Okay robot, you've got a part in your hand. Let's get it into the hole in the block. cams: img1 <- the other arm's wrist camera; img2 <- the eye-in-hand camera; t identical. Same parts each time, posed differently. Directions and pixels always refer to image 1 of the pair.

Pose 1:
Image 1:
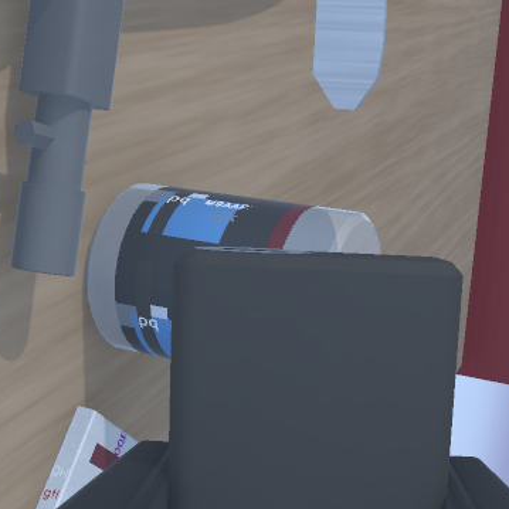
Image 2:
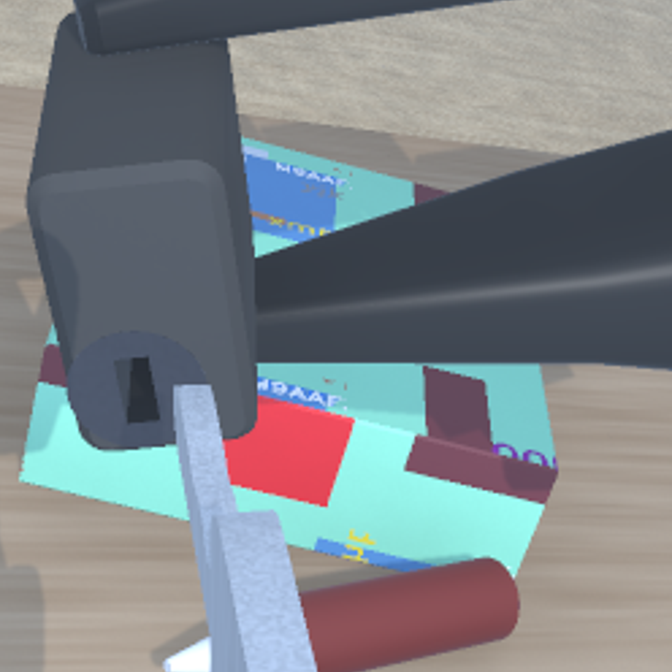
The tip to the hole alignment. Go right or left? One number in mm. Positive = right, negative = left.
-9
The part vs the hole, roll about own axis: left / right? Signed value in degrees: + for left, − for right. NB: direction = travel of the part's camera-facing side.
7.8
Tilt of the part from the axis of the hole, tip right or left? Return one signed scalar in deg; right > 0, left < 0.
-0.5
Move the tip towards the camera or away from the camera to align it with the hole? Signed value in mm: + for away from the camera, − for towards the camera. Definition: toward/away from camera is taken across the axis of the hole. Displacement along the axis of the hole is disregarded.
6
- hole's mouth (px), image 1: (253, 250)
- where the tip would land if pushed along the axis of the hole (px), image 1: (338, 256)
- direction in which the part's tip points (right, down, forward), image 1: [-0.05, 0.96, 0.29]

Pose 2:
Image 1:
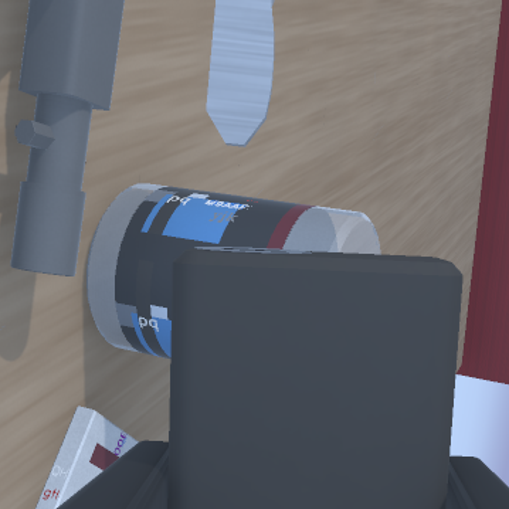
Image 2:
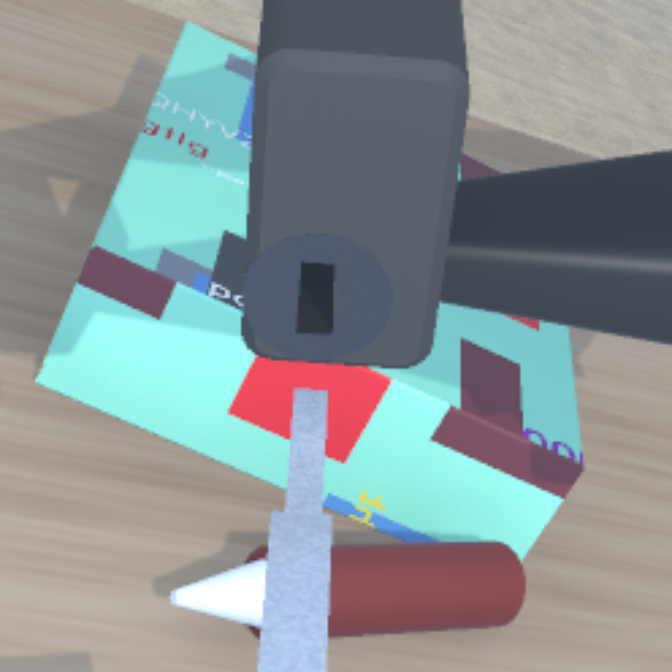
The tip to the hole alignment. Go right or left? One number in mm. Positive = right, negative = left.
2
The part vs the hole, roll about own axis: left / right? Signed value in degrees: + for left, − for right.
-1.8
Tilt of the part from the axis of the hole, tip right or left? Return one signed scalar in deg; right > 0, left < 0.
-3.6
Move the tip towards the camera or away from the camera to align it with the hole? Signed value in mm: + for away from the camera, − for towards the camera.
0
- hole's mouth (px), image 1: (253, 250)
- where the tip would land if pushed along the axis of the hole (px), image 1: (231, 249)
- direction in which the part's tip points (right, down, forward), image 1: [-0.11, 0.98, 0.15]

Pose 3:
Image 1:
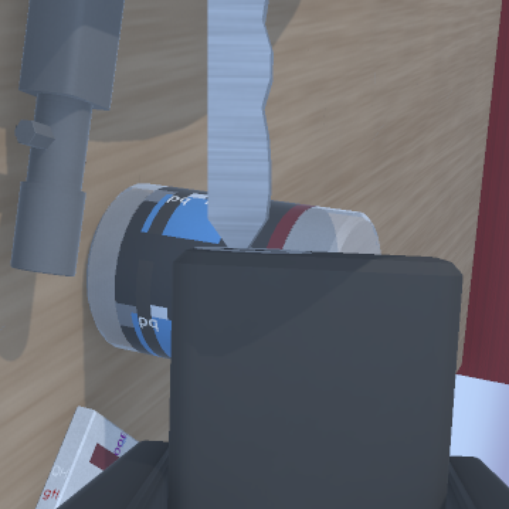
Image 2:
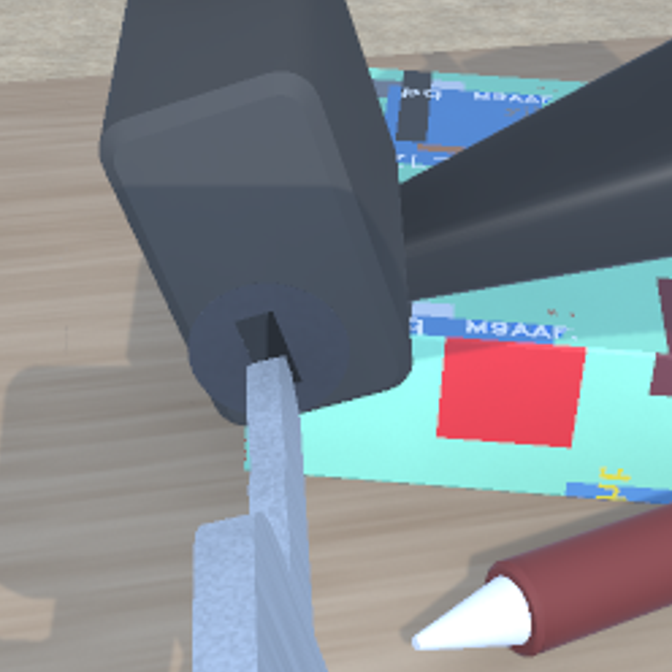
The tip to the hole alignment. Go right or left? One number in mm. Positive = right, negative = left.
1
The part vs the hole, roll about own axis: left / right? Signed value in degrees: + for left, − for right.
3.6
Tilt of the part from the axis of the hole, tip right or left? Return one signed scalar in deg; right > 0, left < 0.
1.5
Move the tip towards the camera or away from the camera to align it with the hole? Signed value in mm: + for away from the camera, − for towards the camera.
0
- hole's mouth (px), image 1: (253, 250)
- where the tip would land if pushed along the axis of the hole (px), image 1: (239, 249)
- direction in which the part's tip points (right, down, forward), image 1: [-0.02, 0.98, 0.20]
